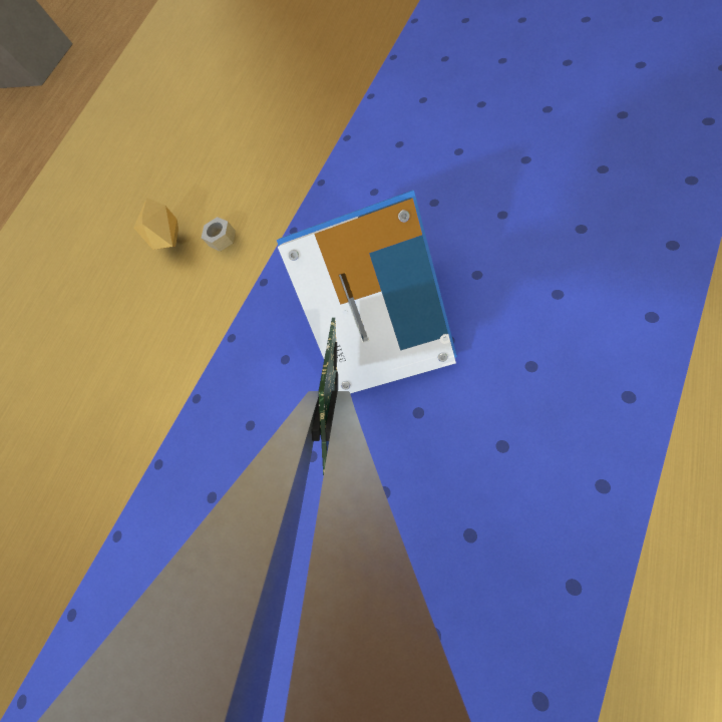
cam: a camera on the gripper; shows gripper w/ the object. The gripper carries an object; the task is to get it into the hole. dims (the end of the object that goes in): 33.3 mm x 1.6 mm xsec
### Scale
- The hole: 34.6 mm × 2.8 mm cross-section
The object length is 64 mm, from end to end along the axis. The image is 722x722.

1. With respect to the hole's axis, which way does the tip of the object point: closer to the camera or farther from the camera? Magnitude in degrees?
1° closer
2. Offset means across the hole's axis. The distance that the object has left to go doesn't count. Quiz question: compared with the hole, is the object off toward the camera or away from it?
Away from it
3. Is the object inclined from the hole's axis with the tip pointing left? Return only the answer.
Yes
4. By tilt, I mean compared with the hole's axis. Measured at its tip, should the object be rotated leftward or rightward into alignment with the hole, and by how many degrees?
Rightward, 2°
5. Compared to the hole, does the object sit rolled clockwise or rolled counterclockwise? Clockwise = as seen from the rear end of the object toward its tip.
Clockwise
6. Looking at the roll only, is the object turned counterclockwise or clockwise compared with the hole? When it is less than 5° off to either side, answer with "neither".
Clockwise
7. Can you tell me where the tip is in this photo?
(334, 351)
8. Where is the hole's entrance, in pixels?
(354, 309)
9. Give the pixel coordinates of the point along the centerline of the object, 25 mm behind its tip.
(331, 377)
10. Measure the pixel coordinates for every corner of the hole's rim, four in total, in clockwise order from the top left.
(339, 275), (344, 273), (368, 340), (363, 342)
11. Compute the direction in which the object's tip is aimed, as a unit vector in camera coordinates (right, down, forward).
[-0.01, -0.44, 0.90]
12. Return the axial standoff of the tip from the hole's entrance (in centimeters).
1.46
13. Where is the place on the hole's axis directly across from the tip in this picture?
(353, 318)
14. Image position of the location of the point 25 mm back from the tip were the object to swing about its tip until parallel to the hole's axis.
(329, 376)
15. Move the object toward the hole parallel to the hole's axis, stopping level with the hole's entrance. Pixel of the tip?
(337, 340)
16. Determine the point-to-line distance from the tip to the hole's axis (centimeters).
1.79
